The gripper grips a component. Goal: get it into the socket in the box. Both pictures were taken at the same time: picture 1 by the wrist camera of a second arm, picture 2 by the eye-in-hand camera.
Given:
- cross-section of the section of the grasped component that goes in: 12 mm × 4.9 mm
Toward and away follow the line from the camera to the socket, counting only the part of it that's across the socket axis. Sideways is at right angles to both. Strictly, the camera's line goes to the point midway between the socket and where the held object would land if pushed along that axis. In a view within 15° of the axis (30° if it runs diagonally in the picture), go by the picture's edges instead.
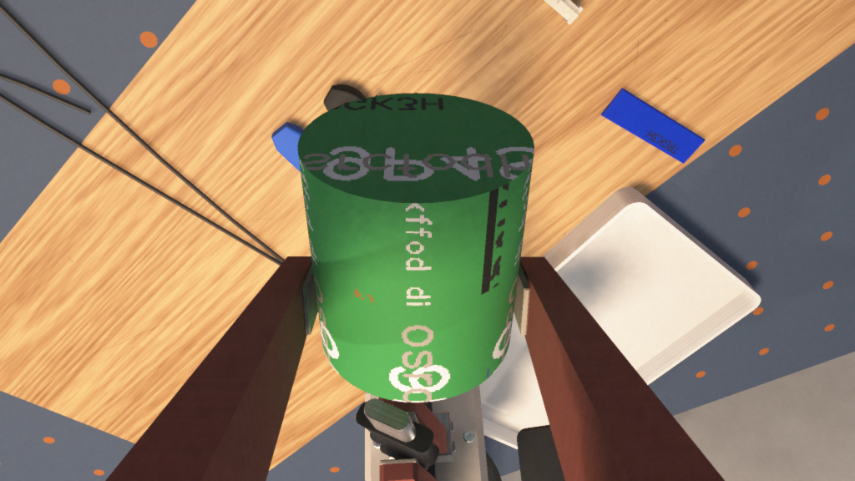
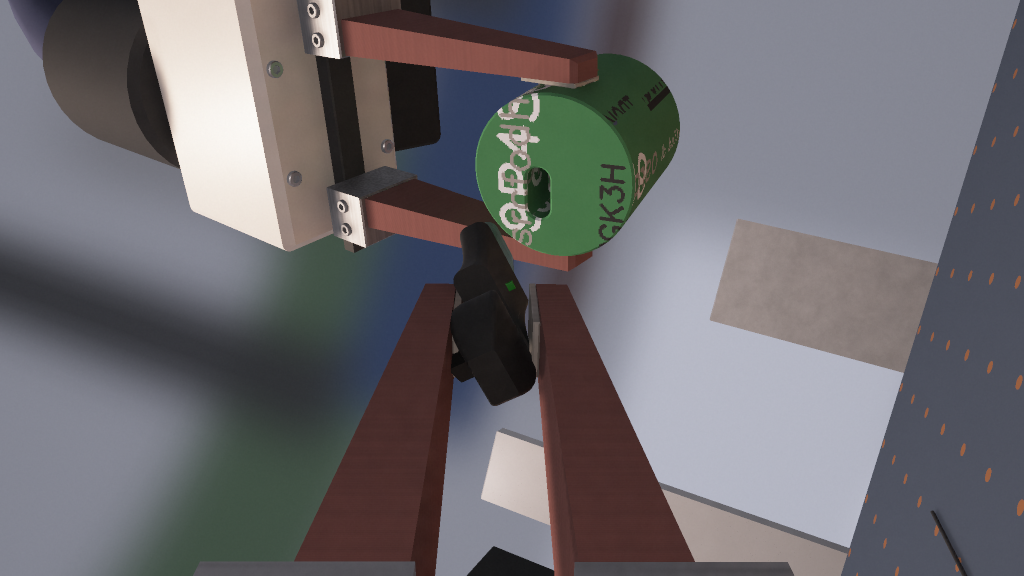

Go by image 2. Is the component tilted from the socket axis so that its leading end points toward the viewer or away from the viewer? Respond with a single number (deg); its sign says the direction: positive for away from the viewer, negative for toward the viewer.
22
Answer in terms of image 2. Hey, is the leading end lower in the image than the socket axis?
yes
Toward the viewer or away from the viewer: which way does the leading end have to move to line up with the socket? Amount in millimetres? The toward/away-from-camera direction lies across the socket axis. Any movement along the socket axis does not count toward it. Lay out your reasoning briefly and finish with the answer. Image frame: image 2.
Image 2: leading end at (494, 245), socket at (537, 193)
Image 1: leading end at (386, 414), socket at (396, 339)
Let g be the gap along the axis, d the offset away from image 2's camera, and s the offset downward in image 2
s ≈ 1.9 mm
In image 2 it looks 14.4 mm out along the axis: 0.51 g + 0.86 d - 0.01 s = 14.4
In image 1 it looks -2.7 mm across the axis (right is positive): -0.75 d - 0.66 s = -2.7
Solving: g = 25.0 mm, d = 1.9 mm
Final answer: toward, 1.9 mm
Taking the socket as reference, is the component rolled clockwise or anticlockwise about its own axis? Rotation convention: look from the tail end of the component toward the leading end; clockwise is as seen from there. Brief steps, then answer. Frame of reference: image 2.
Across its leading end, its midline runs from (485, 250) to (504, 241)
Matched to the socket, that would run from (484, 245) to (505, 245)
So it's rolled about 26° anticlockwise
Final answer: anticlockwise
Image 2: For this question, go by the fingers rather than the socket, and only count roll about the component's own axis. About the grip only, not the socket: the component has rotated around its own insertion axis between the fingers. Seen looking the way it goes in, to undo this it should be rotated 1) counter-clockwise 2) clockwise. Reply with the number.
2
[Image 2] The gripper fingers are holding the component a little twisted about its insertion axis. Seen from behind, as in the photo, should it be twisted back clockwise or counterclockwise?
Clockwise
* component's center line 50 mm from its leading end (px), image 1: (408, 450)
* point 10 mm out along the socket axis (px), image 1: (397, 371)
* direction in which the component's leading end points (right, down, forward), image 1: [-0.09, -0.48, -0.87]
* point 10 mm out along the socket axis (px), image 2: (521, 208)
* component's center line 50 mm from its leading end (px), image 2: (493, 355)
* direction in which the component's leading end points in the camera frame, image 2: [-0.01, -0.39, 0.92]
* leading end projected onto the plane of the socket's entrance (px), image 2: (538, 204)
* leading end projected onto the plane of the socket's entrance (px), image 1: (383, 339)
